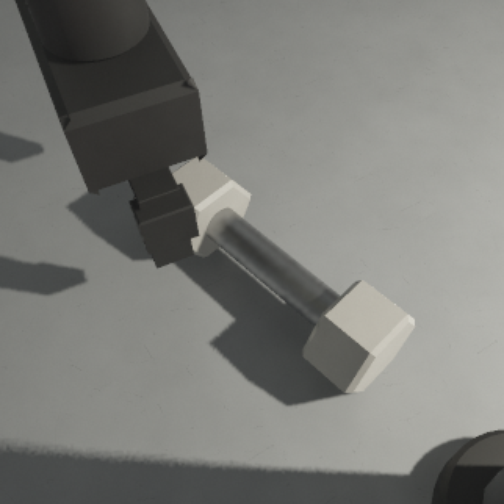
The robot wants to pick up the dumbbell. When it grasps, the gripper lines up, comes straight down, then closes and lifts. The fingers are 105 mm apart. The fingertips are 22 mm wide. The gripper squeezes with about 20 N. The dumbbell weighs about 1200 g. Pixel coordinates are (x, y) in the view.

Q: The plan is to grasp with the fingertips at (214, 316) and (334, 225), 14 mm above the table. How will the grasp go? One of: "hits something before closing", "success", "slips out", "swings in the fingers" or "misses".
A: success
